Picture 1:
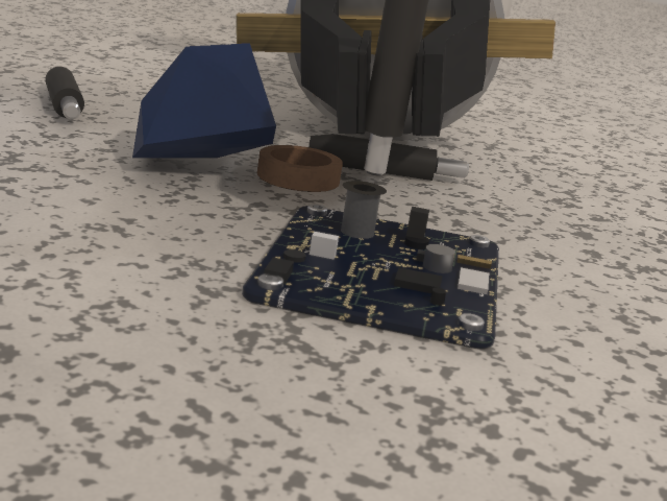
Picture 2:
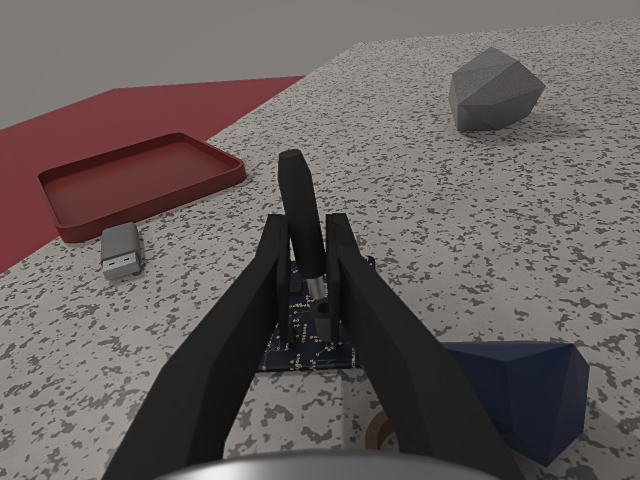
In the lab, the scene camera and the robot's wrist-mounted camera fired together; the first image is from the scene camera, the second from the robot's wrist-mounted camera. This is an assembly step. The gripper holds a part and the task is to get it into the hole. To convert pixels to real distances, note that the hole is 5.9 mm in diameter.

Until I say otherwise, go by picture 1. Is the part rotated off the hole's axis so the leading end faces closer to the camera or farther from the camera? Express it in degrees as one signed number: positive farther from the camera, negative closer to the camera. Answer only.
1

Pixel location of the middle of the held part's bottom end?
(374, 173)

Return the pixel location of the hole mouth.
(364, 188)

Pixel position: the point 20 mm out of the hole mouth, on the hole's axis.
(377, 110)

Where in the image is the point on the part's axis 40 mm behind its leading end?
(404, 12)

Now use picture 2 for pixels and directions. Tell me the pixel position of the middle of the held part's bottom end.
(318, 296)

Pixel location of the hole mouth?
(325, 307)

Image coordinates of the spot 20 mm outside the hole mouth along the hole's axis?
(317, 260)

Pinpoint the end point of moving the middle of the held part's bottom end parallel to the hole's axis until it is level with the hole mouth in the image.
(320, 306)

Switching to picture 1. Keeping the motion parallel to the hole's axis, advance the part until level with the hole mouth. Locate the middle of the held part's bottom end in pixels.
(371, 190)
